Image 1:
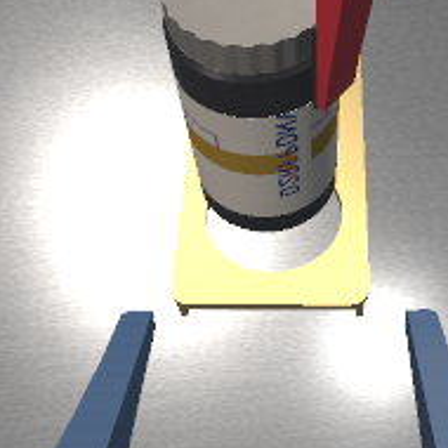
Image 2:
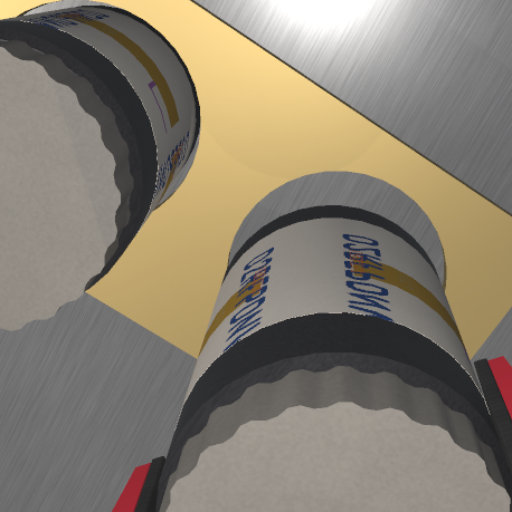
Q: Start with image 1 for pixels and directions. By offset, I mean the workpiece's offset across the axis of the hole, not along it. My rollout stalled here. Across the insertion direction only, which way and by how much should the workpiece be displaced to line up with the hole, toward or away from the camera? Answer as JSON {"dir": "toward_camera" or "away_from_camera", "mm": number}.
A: {"dir": "toward_camera", "mm": 1.6}
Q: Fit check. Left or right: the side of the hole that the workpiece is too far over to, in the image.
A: Left
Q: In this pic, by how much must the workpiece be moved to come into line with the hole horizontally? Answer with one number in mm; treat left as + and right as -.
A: -0.9 mm
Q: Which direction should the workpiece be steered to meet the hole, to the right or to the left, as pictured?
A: It should be steered to the right.
